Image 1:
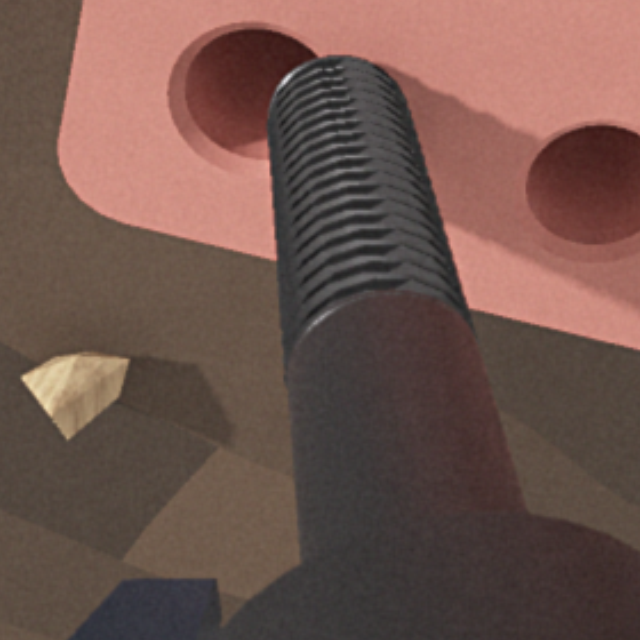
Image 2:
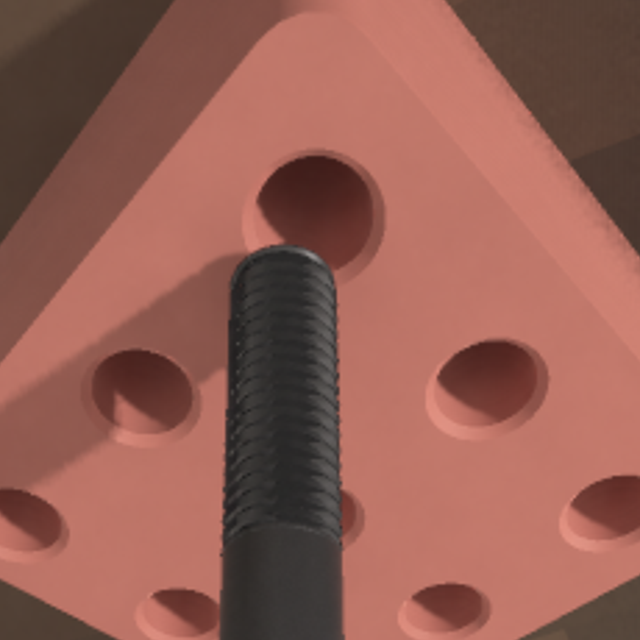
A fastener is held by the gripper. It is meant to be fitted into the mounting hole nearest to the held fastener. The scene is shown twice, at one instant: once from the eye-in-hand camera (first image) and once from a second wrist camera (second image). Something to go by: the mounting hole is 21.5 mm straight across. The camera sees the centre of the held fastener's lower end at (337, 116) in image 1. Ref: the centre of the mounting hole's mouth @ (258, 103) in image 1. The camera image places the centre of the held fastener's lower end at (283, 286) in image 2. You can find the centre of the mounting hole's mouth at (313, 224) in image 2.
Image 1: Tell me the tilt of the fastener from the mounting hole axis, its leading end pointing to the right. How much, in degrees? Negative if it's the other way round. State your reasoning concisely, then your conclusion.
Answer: Leading end at (337, 116)
50 mm back along its center line: (375, 321)
If it were straight, that would be at (298, 353)
The difference has a component of 66.8 px to the right
At about 9.45 px/mm, that's 66.8 / 9.45 = 7.1 mm
Its rear end leans asin(7.1 / 50) = 8° that way, so its leading end points to the left
=> -8
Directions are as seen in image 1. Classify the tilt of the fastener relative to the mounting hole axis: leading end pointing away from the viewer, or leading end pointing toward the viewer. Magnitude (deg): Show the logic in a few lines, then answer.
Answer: Leading end at (337, 116)
50 mm back along its center line: (375, 321)
If it were straight, that would be at (298, 353)
The difference has a component of 40.8 px toward the viewer
At about 7.33 px/mm, that's 40.8 / 7.33 = 5.6 mm
Its rear end leans asin(5.6 / 50) = 6° that way, so its leading end points away from the viewer
=> Away, 6 degrees
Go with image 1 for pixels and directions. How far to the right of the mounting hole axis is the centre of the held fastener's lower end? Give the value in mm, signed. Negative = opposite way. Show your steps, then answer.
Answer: Leading end at (337, 116), mounting hole at (258, 103)
Gap along the axis ≈ 2.8 mm
Pushed straight in, it lands at (339, 106)
Its miss has a component of 79.2 px to the right
Scale that way ≈ 7.17 px/mm
Offset = 79.2 / 7.17 = 11.0 mm
=> +11.0
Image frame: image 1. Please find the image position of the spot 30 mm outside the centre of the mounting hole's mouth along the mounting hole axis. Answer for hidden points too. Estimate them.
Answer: (225, 226)
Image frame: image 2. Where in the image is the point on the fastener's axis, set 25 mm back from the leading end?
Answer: (282, 392)
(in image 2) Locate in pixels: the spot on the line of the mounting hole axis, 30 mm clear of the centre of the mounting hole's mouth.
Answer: (317, 327)
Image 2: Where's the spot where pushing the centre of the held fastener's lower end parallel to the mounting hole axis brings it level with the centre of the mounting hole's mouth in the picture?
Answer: (283, 277)
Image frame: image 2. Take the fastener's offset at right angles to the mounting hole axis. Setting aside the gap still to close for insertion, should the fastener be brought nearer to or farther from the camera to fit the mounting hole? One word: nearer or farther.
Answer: nearer
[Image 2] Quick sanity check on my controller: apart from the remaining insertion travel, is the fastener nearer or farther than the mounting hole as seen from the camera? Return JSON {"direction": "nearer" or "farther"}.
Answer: {"direction": "farther"}
